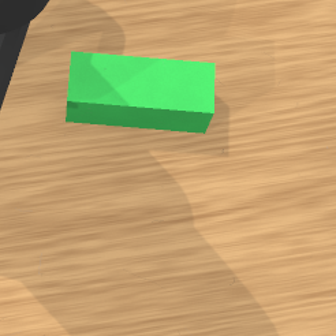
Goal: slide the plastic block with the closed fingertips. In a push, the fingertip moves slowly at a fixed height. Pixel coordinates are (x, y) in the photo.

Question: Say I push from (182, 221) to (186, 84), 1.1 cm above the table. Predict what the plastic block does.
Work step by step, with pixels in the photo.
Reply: In the photo, it goes mostly up.
The center of mass is at (139, 93).
The push's line passes right of the center of mass.
Pushing up, right of the center of mass, turns it counterclockwise.
Answer: It slides, and turns counterclockwise by about 40° (seen from above).
